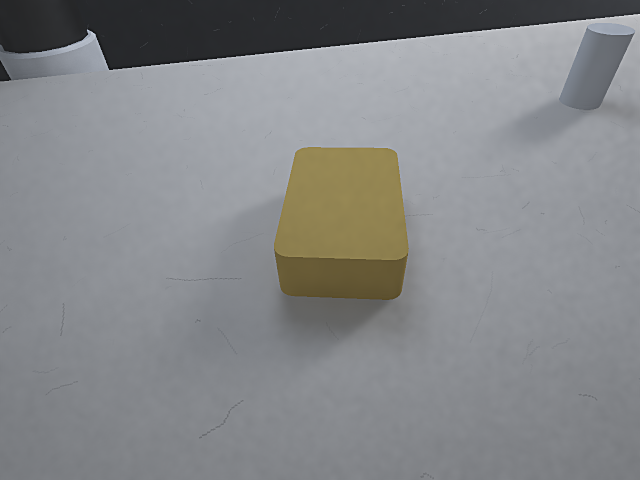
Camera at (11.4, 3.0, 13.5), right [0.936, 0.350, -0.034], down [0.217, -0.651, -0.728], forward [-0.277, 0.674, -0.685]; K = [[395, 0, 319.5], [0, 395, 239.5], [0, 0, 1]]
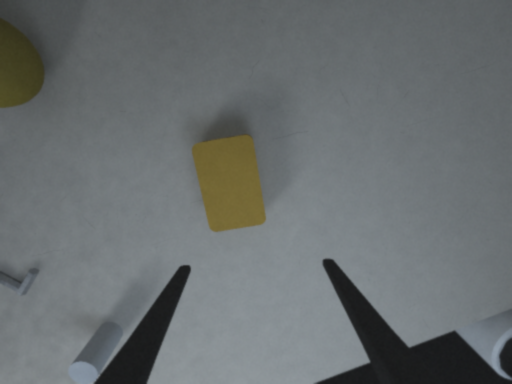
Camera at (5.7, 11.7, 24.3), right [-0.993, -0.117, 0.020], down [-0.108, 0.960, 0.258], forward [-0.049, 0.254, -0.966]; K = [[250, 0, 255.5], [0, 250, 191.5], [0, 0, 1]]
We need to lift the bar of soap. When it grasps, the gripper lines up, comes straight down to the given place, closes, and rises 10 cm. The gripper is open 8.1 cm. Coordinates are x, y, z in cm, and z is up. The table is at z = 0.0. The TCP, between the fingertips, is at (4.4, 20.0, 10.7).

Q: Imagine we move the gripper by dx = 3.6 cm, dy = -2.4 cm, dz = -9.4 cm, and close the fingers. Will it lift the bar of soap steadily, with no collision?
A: Yes.
